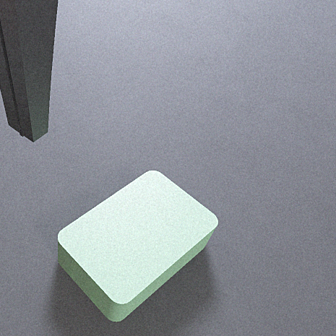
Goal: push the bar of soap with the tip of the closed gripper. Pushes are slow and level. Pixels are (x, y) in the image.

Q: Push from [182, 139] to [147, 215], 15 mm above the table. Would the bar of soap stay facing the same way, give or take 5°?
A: Yes
